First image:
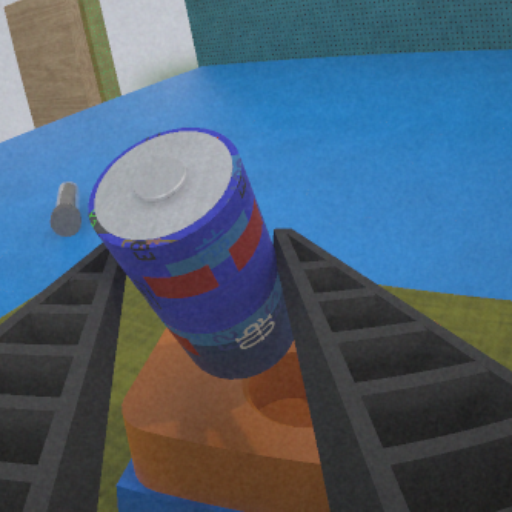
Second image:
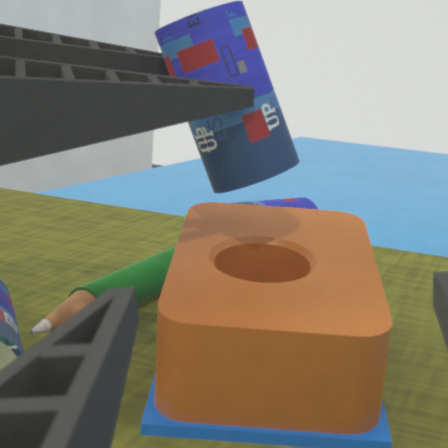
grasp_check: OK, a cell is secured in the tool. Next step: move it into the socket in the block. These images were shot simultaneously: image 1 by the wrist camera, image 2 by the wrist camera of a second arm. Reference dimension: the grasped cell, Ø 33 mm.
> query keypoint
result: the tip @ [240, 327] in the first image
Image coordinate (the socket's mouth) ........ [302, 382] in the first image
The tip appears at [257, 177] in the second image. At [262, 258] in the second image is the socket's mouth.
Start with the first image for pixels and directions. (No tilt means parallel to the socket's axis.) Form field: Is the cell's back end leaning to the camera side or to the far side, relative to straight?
The back end leans 22.6° to the camera side.

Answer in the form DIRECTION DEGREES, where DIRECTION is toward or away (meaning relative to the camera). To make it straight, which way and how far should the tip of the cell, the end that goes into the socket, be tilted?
toward 22.6
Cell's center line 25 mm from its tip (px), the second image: [233, 112]
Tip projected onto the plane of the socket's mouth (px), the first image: [240, 382]
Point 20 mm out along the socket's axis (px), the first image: [307, 333]
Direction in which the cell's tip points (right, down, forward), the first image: [0.34, 0.73, 0.60]
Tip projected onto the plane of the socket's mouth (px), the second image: [252, 235]
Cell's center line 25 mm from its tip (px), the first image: [214, 280]
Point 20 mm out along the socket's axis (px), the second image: [267, 203]
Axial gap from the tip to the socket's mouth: 2.29 cm

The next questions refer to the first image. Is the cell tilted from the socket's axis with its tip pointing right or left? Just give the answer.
Right

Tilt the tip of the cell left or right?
Left

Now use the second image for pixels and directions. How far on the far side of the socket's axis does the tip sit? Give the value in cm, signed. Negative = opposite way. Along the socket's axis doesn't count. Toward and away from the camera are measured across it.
+1.88

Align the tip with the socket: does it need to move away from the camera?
No
